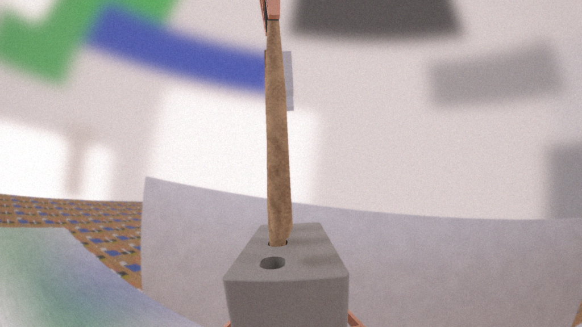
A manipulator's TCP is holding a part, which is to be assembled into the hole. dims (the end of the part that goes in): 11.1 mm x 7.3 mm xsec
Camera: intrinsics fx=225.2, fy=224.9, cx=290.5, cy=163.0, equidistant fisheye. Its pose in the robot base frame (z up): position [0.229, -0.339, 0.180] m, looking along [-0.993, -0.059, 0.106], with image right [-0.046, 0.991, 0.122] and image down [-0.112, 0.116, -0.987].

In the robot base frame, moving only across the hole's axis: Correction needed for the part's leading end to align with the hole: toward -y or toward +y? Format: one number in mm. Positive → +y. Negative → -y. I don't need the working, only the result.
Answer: -4.0
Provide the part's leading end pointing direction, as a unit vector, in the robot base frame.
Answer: [-0.05, 0.17, -0.98]
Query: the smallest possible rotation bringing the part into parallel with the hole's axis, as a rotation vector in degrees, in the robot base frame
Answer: [0, 0, 0]
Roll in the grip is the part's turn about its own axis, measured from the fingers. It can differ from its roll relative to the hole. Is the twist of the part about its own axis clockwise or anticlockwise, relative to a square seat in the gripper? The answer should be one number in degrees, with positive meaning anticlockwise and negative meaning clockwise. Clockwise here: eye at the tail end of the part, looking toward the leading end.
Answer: -11
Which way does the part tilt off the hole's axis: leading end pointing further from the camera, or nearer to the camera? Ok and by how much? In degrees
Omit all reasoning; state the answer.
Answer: 0°
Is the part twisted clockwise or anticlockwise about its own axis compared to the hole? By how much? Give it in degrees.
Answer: 0°
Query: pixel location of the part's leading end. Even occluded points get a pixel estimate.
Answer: [282, 236]
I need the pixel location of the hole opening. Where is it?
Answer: [272, 262]
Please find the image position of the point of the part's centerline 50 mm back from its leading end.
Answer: [275, 94]
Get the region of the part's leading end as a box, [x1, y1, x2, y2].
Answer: [276, 234, 289, 238]
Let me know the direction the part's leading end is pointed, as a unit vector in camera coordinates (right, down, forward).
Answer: [0.05, 1.00, -0.07]
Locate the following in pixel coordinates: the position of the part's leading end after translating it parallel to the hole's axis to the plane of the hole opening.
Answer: [284, 262]
